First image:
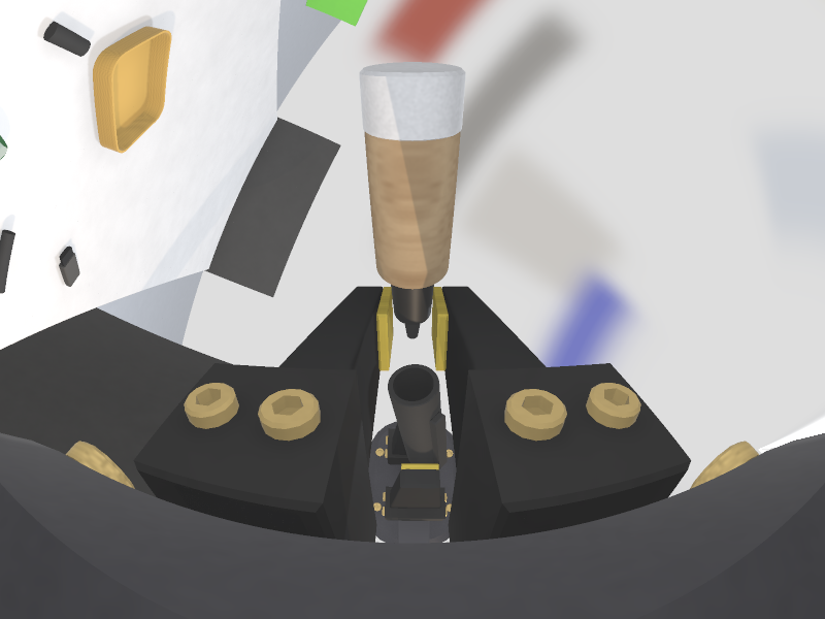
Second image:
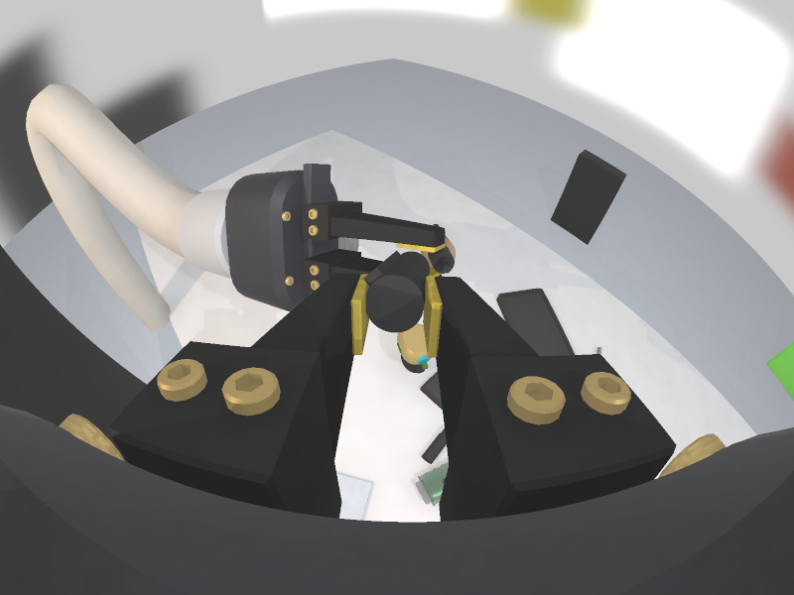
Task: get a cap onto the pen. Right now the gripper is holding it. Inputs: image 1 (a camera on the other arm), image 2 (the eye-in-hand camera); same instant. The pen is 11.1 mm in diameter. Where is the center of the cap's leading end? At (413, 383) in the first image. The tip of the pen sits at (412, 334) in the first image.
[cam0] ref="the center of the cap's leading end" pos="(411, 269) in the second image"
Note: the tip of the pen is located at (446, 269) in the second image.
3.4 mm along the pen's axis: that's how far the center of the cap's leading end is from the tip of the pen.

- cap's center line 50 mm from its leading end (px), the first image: (425, 452)
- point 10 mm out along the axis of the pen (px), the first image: (412, 352)
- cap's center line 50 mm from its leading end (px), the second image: (394, 304)
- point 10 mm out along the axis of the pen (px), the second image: (450, 276)
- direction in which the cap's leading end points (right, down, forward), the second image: [0.13, -0.26, 0.96]
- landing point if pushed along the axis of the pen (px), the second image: (411, 267)
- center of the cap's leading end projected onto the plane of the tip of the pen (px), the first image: (413, 378)
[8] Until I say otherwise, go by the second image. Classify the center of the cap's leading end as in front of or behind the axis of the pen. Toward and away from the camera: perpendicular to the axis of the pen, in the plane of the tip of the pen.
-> in front
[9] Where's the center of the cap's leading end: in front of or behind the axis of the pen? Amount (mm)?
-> in front, 5.6 mm
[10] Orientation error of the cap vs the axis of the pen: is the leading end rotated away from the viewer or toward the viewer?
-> away
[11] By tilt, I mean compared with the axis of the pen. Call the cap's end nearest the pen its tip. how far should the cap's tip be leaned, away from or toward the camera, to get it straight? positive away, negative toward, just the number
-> -8°
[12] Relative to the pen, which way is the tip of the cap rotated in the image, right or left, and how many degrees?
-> Right, 4 degrees
